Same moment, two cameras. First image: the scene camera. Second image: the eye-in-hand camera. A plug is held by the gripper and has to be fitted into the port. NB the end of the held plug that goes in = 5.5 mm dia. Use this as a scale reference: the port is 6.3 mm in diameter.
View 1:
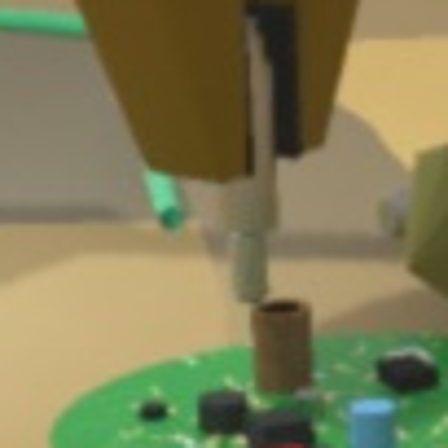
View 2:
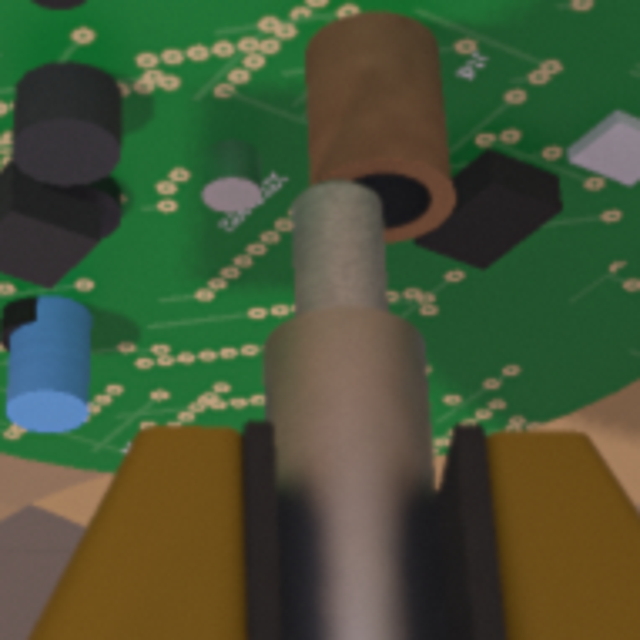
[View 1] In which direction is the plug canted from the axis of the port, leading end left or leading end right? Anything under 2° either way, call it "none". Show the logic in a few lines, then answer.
Leading end at [250, 299]
10 mm back along its center line: [247, 233]
If it were straight, that would be at [247, 233]
The difference has a component of 0.0 px right
At about 6.87 px/mm, that's 0.0 / 6.87 = 0.0 mm
Its rear end leans asin(0.0 / 10) = 0° that way
So: none
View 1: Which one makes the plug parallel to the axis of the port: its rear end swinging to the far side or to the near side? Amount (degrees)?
0°
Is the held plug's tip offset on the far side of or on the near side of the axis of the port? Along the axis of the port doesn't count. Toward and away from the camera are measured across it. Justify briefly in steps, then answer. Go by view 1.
View 1: leading end at [250, 299], port at [280, 308]
View 2: leading end at [336, 197], port at [381, 201]
Let g be the gap along the axis, d the offset away from view 1's camera, and s the offset to the right in view 1
s ≈ -4.2 mm
In view 1 it looks 1.6 mm out along the axis: 0.96 g + 0.29 d = 1.6
In view 2 it looks -2.8 mm across the axis (right is positive): 0.86 d + 0.51 s = -2.8
Solving: g = 1.9 mm, d = -0.8 mm
So: near side
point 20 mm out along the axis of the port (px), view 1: [273, 175]
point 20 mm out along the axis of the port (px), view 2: [402, 483]
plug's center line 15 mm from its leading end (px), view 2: [346, 410]
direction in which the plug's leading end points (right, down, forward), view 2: [0.02, -0.79, 0.61]
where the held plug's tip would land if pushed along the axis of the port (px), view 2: [335, 173]
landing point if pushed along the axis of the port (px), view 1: [251, 311]
